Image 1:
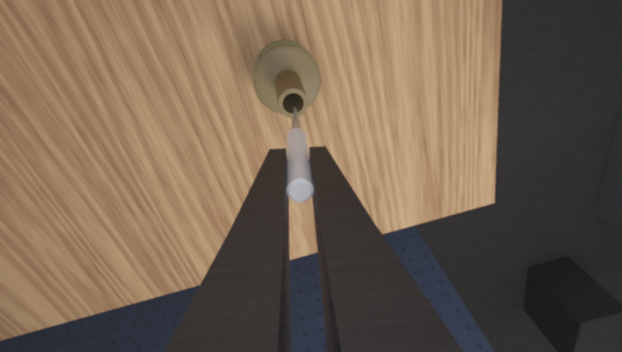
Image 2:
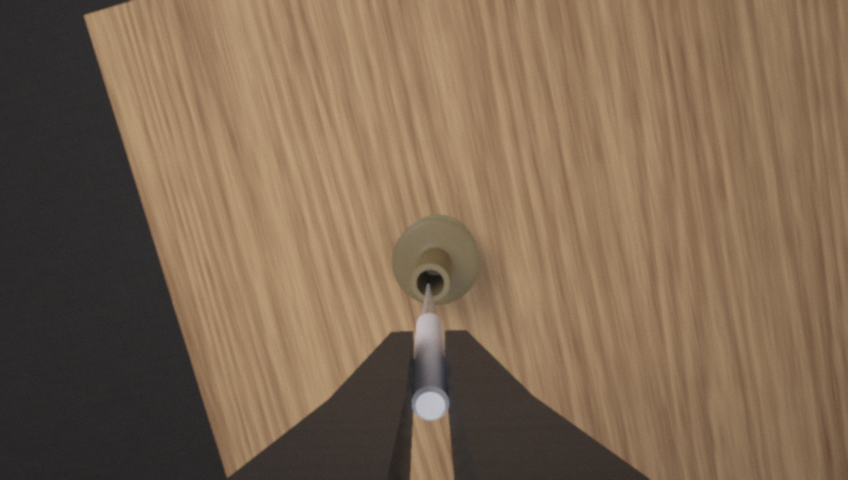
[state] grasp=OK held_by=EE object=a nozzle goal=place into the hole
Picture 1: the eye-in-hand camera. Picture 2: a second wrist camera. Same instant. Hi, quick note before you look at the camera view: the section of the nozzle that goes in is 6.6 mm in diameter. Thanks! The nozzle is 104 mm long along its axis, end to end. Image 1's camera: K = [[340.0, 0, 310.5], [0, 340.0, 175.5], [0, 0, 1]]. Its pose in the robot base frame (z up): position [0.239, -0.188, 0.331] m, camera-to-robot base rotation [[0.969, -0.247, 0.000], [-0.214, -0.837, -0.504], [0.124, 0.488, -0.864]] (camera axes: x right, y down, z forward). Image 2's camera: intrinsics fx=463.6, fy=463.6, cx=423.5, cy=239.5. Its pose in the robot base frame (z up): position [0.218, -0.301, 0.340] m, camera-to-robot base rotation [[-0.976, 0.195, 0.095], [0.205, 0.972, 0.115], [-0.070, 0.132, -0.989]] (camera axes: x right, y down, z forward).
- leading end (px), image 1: (294, 107)
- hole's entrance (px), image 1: (293, 103)
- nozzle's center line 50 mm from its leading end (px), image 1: (296, 136)
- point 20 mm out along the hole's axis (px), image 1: (296, 114)
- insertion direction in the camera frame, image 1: [-0.12, -0.49, 0.86]
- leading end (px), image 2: (428, 285)
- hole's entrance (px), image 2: (430, 283)
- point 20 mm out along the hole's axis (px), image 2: (427, 293)
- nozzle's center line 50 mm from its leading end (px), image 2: (429, 324)
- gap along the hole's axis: 7 mm
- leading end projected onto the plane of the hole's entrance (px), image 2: (429, 281)
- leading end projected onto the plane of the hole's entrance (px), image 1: (294, 104)
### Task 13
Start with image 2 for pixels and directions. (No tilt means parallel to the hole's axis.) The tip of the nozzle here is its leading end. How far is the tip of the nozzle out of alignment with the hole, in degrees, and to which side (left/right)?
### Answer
3.7 degrees, left
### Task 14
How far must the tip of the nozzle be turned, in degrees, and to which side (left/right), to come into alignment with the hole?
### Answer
3.7 degrees, right
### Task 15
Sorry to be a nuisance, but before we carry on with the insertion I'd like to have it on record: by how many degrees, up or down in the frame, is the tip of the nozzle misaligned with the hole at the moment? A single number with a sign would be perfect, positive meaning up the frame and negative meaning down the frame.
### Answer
+2.8°
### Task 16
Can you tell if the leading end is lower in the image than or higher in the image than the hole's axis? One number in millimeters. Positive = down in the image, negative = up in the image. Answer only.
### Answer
-1
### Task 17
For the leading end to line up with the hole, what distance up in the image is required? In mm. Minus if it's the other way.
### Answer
-1
